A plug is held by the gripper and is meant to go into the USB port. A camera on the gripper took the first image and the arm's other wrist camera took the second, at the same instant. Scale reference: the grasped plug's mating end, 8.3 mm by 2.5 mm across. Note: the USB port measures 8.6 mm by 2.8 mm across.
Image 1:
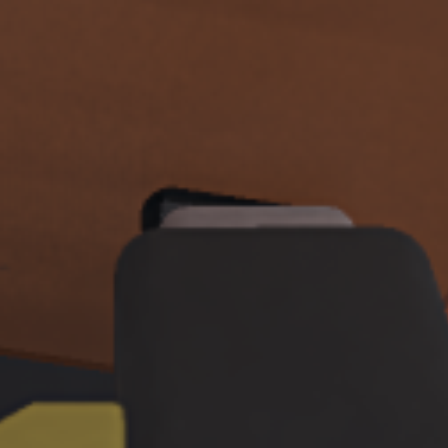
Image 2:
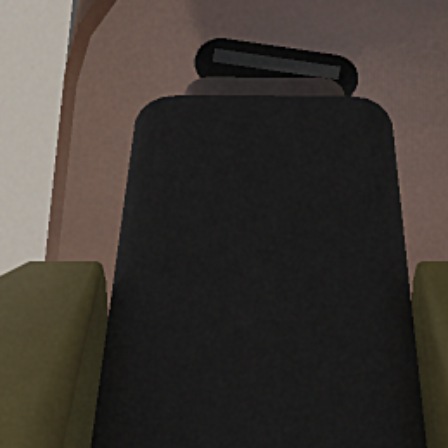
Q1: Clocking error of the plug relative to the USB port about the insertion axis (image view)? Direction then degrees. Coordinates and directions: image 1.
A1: CCW 9 deg
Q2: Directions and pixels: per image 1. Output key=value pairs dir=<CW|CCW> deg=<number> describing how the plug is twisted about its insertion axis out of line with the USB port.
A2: dir=CCW deg=9
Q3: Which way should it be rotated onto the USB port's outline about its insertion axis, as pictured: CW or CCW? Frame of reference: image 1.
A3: CW
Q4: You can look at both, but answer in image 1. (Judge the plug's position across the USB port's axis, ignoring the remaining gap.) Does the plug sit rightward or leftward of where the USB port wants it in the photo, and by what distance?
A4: Rightward, 0.7 mm
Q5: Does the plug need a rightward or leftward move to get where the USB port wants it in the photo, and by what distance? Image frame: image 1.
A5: Leftward, 0.7 mm
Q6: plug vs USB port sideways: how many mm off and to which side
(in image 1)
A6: 0.7 mm, right
